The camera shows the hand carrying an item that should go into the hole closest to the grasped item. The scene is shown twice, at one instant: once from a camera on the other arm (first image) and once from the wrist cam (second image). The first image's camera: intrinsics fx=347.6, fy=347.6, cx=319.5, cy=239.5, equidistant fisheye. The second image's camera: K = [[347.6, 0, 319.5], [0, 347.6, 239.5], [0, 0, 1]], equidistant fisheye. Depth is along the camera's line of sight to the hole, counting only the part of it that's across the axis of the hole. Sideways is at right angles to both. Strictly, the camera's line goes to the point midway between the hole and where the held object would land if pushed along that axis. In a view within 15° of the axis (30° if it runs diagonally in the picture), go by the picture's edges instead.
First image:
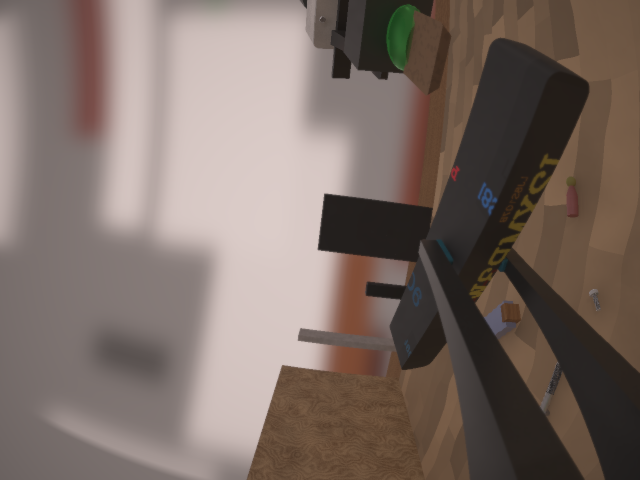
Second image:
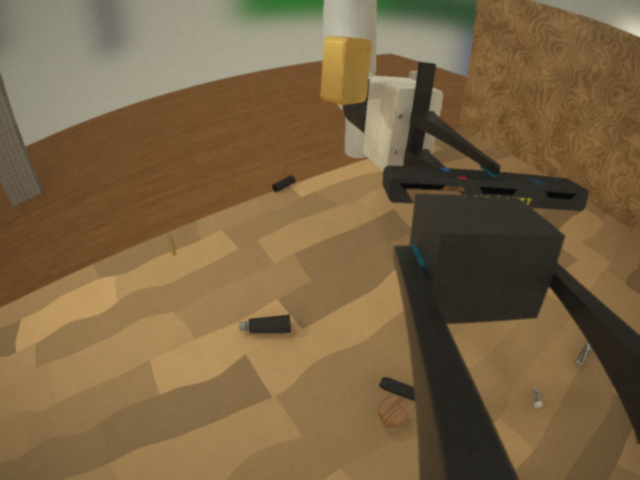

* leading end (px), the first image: x=440, y=61
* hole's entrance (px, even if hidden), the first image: x=490, y=100
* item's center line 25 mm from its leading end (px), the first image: x=415, y=43
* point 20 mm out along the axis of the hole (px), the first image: x=461, y=77
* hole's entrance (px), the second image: x=422, y=187
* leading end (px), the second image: x=432, y=193
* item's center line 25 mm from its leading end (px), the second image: x=446, y=211
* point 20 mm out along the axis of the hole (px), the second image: x=431, y=198
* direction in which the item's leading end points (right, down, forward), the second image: [0.03, -0.45, 0.89]
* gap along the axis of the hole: 27.7 mm
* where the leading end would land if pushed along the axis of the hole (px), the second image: x=419, y=178
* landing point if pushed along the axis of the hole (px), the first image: x=478, y=91
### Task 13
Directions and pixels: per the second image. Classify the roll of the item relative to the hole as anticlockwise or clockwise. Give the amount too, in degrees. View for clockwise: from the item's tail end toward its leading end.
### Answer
0°
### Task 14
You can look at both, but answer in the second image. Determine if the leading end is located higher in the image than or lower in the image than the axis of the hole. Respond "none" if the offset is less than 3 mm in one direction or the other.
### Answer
higher
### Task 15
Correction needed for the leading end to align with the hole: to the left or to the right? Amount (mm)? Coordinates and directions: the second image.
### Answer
2.5 mm right
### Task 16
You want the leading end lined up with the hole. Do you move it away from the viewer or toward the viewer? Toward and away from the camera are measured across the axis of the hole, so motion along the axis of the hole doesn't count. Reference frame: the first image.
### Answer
away
